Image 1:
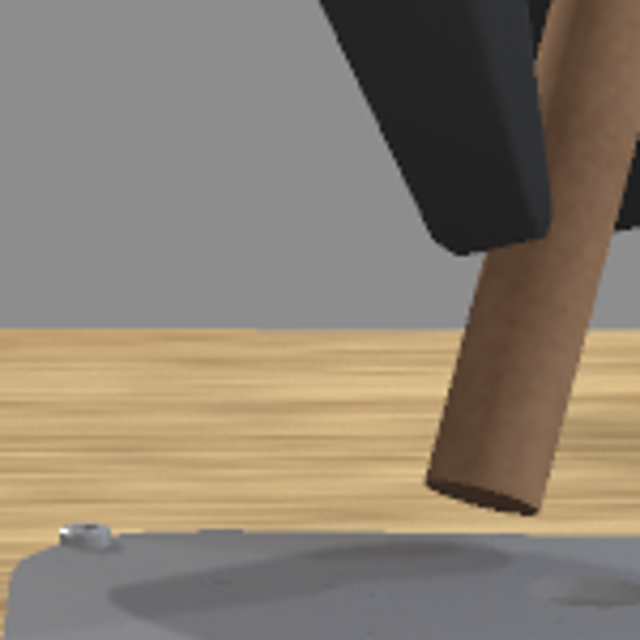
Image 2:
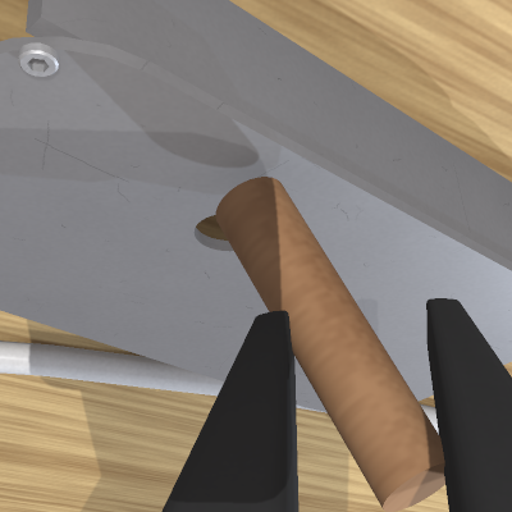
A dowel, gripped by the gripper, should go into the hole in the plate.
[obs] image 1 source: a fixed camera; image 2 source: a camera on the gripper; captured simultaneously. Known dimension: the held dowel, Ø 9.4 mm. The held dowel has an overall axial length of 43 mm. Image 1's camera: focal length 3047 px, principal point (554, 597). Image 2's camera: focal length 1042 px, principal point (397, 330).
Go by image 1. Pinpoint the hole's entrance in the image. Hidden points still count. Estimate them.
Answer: (590, 591)
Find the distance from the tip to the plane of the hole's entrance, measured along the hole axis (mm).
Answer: 4.5
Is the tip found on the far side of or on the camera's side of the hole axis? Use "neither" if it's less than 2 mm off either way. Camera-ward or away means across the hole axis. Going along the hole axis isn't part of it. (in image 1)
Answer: far side
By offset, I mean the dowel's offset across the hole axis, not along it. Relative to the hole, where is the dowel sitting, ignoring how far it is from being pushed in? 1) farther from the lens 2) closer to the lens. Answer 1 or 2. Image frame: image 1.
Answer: 1
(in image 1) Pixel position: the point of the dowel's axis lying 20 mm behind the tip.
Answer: (545, 257)
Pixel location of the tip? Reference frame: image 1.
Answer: (481, 497)
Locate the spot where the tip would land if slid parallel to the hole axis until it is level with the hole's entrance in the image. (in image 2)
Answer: (249, 174)
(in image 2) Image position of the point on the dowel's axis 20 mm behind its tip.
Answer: (323, 325)
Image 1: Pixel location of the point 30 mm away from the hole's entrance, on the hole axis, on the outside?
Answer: (611, 193)
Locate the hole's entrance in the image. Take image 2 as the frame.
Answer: (229, 232)
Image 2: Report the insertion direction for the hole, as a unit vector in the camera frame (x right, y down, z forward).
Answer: [-0.09, -0.89, 0.45]
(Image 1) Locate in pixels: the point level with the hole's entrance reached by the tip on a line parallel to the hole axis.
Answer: (479, 553)
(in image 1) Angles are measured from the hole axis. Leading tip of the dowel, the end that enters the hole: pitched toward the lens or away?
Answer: Toward the lens
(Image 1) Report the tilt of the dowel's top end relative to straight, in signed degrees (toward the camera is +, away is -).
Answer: -21.5°
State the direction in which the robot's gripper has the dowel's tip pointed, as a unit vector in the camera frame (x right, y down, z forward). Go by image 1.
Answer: [-0.25, 0.96, -0.14]
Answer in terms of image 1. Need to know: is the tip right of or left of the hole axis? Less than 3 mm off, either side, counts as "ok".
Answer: left
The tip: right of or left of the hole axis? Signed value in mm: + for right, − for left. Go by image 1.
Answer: -8.7
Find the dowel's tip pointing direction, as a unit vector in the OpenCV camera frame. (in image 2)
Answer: [-0.49, -0.77, 0.42]
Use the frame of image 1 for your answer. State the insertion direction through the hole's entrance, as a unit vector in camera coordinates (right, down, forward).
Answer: [-0.05, 0.97, 0.24]
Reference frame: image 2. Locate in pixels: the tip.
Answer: (250, 203)
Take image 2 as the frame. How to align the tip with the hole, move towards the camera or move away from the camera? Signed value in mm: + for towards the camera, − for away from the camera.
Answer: -13.8
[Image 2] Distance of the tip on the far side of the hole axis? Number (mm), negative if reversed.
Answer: -13.8
